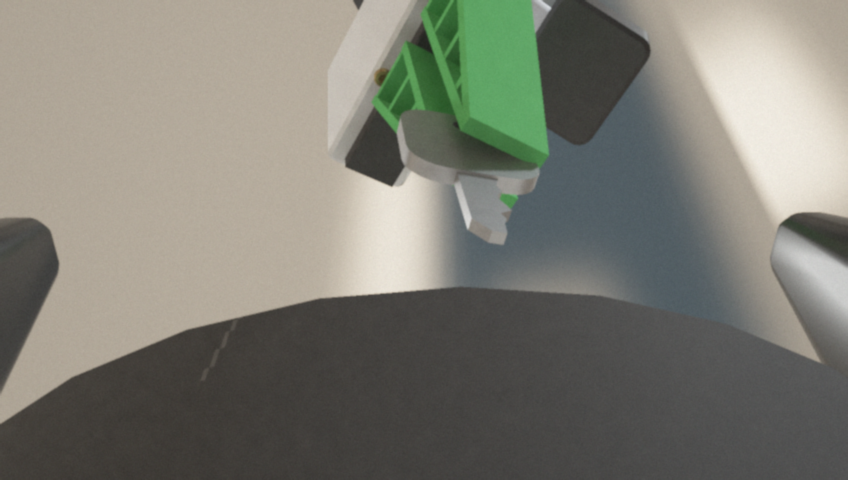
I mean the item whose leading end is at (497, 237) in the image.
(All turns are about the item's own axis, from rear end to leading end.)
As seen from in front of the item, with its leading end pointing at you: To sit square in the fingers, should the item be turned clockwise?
Yes
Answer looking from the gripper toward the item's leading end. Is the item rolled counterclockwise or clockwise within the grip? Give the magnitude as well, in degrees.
Clockwise, 16°
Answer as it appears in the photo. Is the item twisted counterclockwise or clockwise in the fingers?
Counterclockwise
